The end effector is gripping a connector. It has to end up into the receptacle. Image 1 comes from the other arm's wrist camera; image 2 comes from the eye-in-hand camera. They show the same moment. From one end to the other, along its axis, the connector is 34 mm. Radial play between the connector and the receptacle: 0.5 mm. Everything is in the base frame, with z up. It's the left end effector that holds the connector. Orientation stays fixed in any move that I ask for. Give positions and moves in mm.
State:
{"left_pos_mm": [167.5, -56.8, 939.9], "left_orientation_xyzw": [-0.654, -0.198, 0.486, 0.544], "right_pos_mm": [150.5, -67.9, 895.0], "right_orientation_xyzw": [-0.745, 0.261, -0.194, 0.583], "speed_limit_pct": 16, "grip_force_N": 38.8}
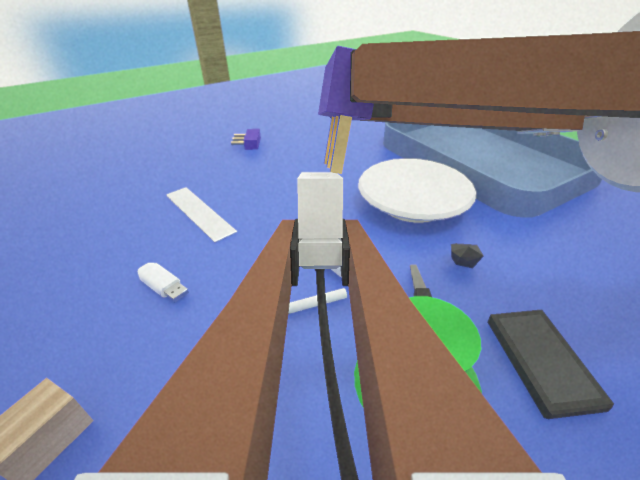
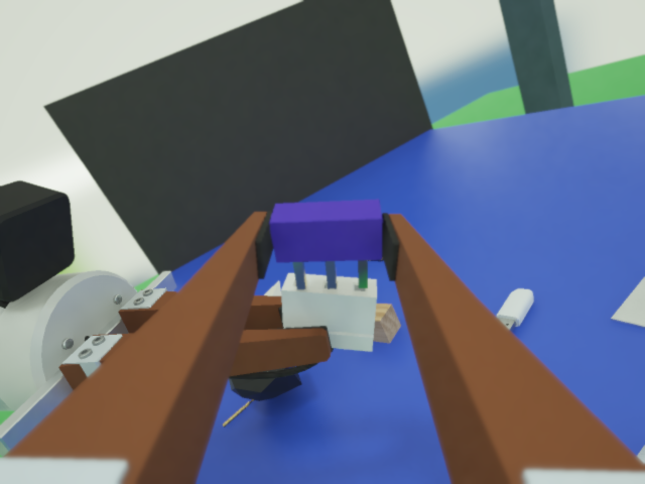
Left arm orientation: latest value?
[-0.654, -0.198, 0.486, 0.544]
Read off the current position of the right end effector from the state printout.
[150.5, -67.9, 895.0]
